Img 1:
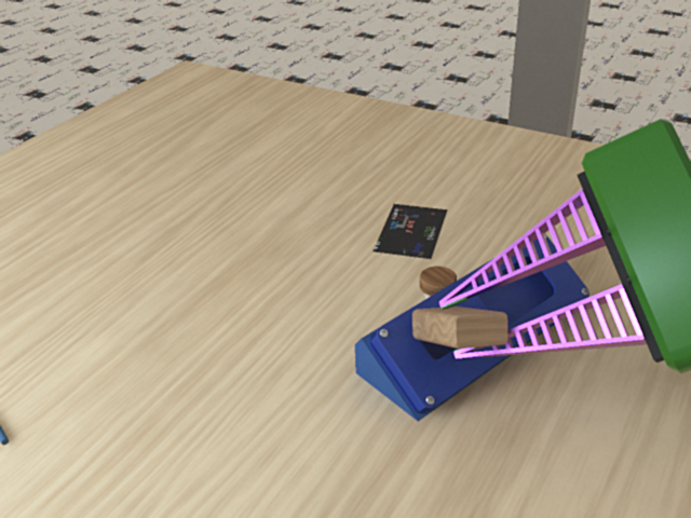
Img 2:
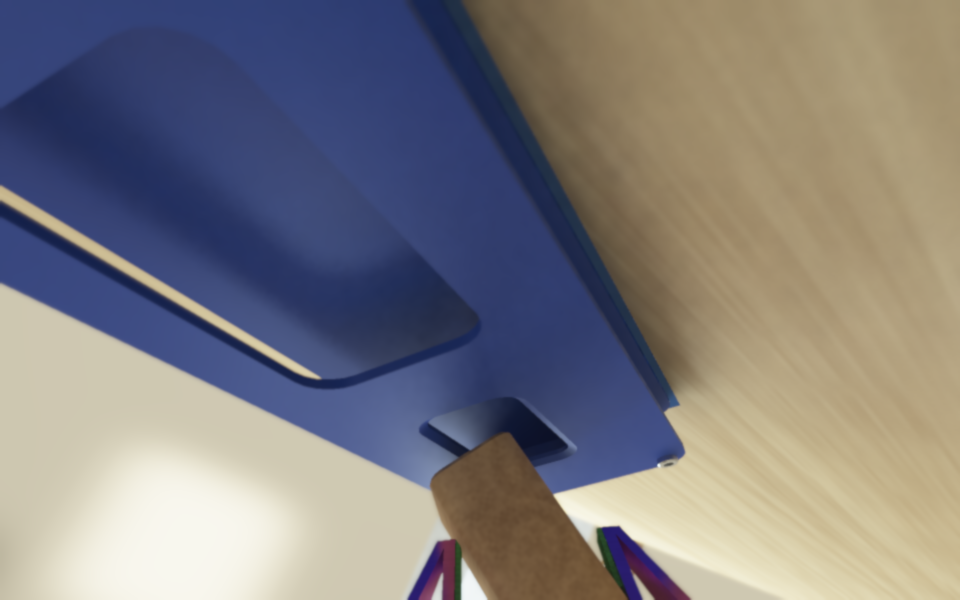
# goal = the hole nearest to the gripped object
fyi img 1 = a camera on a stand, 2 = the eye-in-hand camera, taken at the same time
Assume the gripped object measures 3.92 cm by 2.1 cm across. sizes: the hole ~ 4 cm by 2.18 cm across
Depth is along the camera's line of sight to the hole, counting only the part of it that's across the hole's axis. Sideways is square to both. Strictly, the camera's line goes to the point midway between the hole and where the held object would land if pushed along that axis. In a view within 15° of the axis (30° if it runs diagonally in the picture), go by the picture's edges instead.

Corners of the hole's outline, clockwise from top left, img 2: (420, 426), (511, 397), (574, 453), (497, 474)
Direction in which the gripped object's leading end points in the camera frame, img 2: [-0.54, -0.70, 0.47]
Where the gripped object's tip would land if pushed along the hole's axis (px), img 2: (468, 458)
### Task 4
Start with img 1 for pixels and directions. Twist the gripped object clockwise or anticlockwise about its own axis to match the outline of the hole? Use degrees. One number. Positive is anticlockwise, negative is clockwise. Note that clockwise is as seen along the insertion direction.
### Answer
24
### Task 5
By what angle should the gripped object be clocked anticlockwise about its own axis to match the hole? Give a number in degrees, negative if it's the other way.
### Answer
24
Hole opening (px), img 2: (503, 441)
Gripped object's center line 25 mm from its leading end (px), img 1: (454, 325)
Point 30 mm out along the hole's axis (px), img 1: (466, 319)
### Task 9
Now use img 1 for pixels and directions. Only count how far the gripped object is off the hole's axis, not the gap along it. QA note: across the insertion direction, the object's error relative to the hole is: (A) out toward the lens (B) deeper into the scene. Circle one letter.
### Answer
A
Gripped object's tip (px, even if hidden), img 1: (437, 322)
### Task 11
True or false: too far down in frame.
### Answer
False
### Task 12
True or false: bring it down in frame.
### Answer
True
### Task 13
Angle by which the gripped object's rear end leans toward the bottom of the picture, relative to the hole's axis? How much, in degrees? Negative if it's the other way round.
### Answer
21
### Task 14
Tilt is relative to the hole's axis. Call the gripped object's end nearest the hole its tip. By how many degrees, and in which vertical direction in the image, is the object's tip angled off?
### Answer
21° up
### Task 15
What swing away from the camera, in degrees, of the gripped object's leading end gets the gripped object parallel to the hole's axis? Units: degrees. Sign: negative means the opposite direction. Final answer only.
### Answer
-16
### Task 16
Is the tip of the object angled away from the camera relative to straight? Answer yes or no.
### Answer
yes
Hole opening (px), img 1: (446, 335)
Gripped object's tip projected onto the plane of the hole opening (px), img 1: (434, 325)
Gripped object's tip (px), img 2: (471, 477)
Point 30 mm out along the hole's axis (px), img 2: (523, 577)
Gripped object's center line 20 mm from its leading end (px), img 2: (518, 551)
